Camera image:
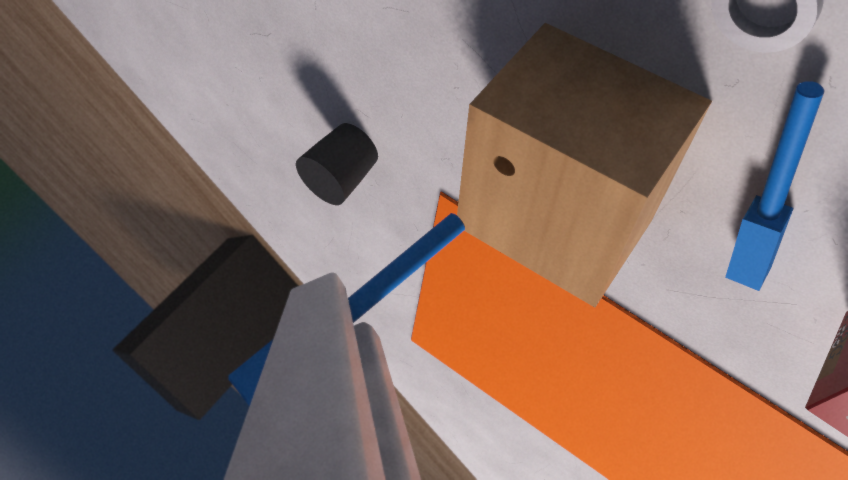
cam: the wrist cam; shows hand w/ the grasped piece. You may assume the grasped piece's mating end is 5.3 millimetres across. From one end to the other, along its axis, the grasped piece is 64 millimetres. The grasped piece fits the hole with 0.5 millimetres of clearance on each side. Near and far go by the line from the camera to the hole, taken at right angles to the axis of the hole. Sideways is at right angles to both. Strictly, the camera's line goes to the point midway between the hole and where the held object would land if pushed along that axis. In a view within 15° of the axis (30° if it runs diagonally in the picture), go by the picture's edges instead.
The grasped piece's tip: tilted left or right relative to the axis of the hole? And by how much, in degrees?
right, 10°

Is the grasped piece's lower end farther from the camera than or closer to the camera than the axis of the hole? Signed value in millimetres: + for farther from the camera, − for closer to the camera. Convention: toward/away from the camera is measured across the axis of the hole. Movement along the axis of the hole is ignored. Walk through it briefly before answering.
Tip at (458, 221), hole at (504, 166)
Gap along the axis ≈ 16.7 mm
Pushed straight in, it lands at (494, 177)
Its miss has a component of 14.4 px farther from the camera
Scale that way ≈ 2.32 px/mm
Offset = 14.4 / 2.32 = 6.2 mm
=> 6.2

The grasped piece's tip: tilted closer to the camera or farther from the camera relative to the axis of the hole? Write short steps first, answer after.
If it were straight, the grasped piece would be seen about 60° from end-on
It's seen about 72° from end-on
Its back end leans 72 - 60 = 12° farther from the camera, so its tip points closer to the camera
=> closer

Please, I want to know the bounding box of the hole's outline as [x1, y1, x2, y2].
[493, 156, 515, 176]

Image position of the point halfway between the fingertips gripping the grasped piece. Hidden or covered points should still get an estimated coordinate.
(336, 312)

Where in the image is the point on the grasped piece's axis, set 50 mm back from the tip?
(296, 355)

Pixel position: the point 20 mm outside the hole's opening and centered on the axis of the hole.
(459, 220)

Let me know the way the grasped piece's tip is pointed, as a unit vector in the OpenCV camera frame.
[0.74, -0.62, 0.26]

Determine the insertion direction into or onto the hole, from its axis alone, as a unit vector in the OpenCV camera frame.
[0.58, -0.68, 0.46]

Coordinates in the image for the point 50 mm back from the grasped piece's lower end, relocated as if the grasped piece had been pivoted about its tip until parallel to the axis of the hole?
(327, 377)
